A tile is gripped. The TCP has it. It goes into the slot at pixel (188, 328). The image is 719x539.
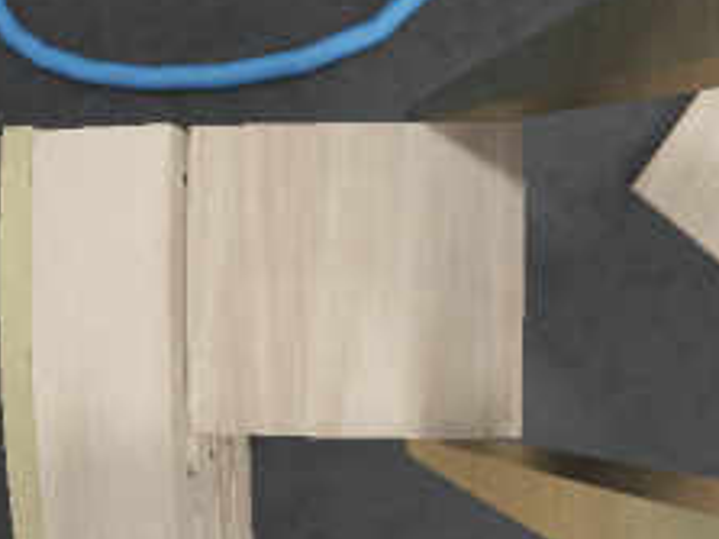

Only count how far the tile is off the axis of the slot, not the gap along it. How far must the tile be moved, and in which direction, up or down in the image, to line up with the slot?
7.5 mm down
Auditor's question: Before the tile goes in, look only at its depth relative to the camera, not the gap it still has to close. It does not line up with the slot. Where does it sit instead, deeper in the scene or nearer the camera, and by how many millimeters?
Nearer the camera, 4.4 mm
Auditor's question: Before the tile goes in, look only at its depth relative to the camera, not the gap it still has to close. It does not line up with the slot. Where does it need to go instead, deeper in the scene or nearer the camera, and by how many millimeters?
Deeper in the scene, 4.4 mm
